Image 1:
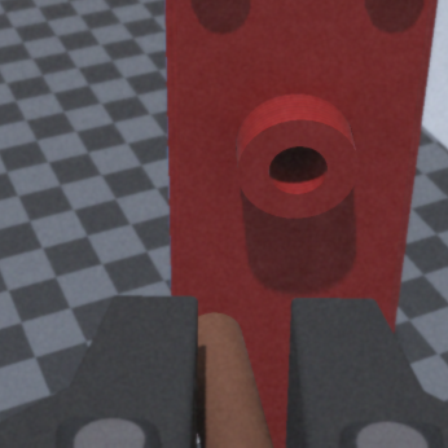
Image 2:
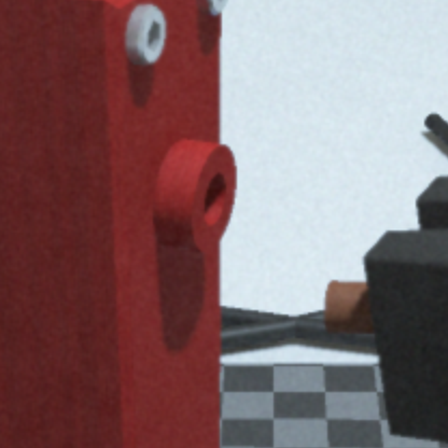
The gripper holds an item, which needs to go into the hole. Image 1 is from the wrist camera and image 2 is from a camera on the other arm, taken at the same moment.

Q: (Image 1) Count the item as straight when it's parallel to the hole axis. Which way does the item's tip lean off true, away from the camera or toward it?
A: Away

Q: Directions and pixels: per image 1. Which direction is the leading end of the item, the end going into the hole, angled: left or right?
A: left

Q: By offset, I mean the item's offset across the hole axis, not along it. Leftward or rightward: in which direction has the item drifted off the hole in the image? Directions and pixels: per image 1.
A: Leftward

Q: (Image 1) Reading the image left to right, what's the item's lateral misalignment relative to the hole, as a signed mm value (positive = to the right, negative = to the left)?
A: -10.4 mm

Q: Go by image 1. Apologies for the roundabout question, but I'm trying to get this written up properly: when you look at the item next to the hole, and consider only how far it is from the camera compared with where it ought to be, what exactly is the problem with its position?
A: It's too far from the camera

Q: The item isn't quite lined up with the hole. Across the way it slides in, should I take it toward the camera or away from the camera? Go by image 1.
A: toward
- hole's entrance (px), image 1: (298, 170)
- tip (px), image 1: (211, 338)
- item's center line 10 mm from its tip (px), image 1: (227, 408)
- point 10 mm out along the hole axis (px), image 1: (306, 228)
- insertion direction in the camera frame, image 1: [-0.03, -0.53, 0.85]
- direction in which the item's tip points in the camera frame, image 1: [-0.16, -0.42, 0.89]
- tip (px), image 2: (330, 306)
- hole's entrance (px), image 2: (215, 199)
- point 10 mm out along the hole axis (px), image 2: (290, 211)
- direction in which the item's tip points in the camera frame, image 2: [-0.89, -0.07, 0.45]
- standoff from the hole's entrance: 19.1 mm
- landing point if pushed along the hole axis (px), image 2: (181, 278)
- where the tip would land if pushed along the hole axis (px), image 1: (208, 216)

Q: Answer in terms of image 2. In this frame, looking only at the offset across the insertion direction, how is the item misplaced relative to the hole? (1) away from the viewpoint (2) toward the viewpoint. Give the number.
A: 2

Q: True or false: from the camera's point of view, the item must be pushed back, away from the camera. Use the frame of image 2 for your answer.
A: True
